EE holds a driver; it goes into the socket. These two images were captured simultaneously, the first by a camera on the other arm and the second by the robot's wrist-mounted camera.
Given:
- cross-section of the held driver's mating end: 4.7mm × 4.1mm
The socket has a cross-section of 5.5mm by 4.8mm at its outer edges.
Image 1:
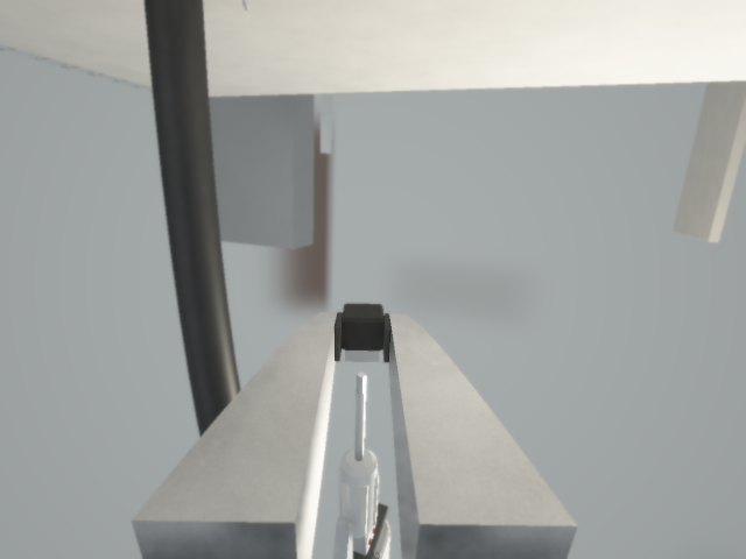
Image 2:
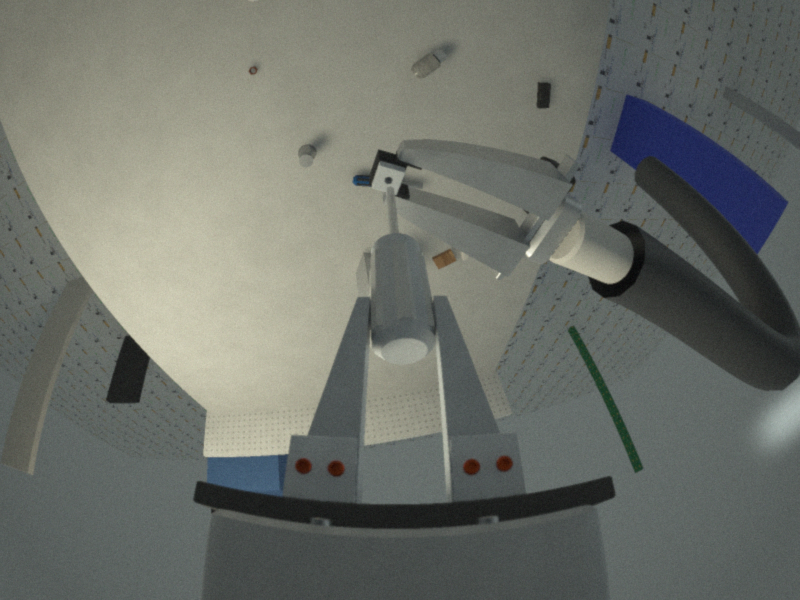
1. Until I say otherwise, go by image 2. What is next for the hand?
Turn the driver 5° clockwise, as seen from its tail end. Then push it straight in.
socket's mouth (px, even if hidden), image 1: (362, 353)
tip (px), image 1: (361, 374)
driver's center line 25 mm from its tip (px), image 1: (360, 414)
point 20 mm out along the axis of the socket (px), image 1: (361, 387)
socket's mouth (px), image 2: (388, 180)
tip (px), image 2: (389, 189)
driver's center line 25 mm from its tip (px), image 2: (391, 212)
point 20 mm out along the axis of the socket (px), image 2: (389, 196)
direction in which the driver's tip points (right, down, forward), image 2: [-0.07, -0.73, 0.68]
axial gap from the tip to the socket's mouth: 12 mm
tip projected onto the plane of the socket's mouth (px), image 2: (389, 180)
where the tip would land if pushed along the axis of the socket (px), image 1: (361, 354)
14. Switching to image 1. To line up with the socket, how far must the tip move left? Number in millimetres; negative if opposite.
0
